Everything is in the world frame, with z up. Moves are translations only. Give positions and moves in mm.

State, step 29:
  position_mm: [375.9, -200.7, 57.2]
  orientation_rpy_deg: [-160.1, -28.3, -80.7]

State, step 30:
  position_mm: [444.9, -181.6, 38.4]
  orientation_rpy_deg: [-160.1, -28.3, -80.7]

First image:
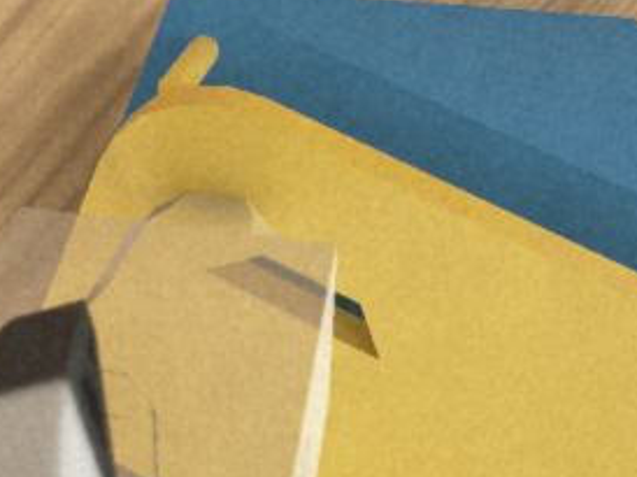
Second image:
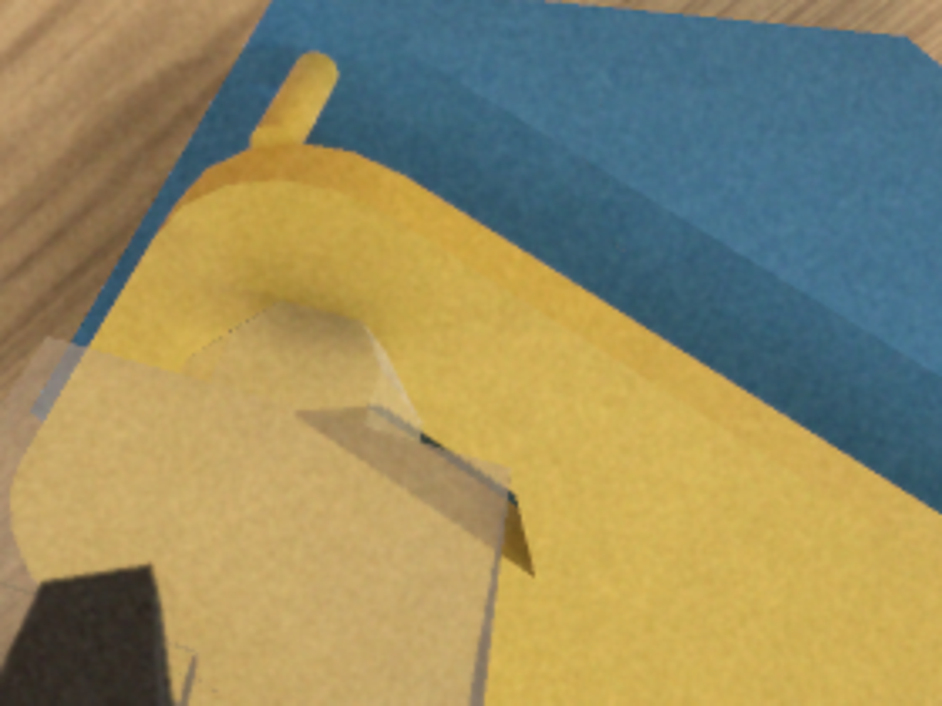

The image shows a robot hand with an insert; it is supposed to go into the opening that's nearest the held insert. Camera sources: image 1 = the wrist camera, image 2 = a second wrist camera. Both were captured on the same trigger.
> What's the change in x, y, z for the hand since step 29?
[69.0, 19.1, -18.8]

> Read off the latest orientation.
[-160.1, -28.3, -80.7]
